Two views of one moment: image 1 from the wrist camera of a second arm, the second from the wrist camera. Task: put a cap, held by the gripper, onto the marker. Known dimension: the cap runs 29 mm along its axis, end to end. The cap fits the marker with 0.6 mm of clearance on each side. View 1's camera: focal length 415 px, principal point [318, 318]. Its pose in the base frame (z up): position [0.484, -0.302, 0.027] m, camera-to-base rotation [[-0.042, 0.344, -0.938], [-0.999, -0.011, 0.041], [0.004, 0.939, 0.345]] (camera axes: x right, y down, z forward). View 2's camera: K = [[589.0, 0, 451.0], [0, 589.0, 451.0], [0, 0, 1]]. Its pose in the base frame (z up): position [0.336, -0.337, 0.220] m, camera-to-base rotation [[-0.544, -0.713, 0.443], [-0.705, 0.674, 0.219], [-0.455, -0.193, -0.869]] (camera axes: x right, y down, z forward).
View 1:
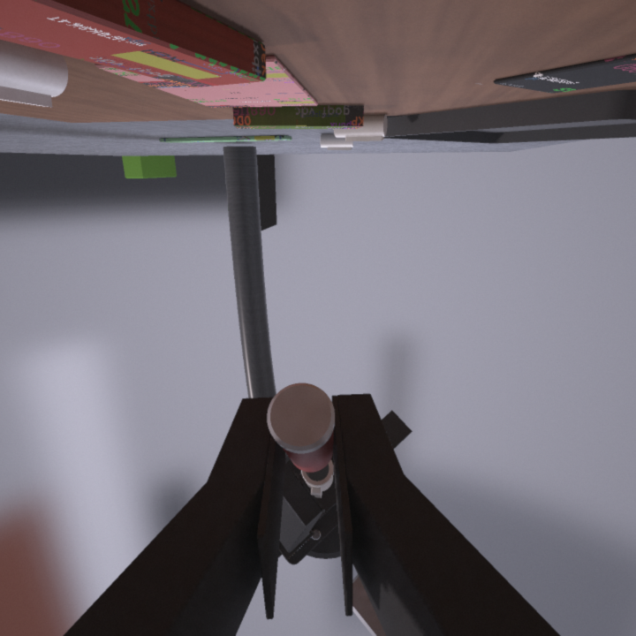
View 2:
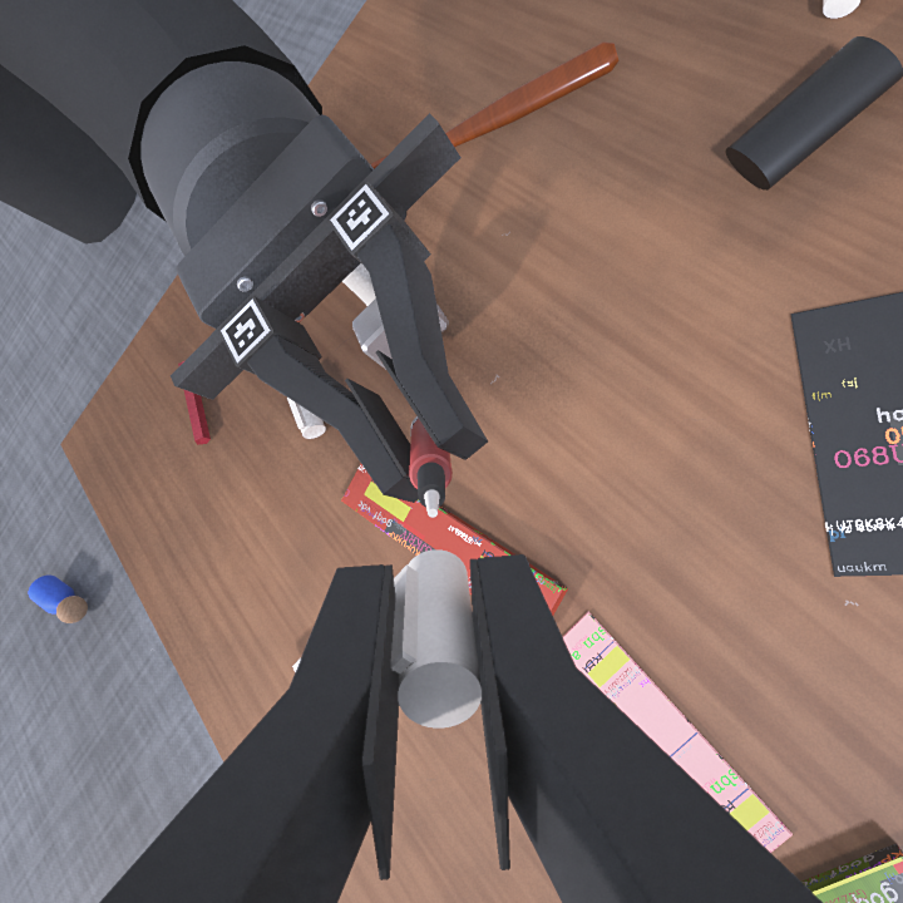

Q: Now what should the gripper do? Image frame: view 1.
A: It's lined up and straight, so guide it straight on.
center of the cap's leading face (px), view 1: [317, 468]
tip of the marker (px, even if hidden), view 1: [314, 460]
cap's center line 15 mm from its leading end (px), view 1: [318, 473]
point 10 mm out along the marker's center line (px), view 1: [315, 464]
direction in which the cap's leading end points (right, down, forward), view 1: [-0.03, -0.44, -0.90]
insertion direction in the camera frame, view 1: [-0.03, -0.44, -0.90]
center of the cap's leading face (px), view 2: [436, 576]
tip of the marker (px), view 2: [432, 513]
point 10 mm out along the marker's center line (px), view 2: [433, 535]
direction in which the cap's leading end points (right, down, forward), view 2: [-0.04, -0.36, 0.93]
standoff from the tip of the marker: 25 mm
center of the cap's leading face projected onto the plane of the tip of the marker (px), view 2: [433, 513]
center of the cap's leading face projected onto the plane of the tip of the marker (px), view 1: [314, 459]
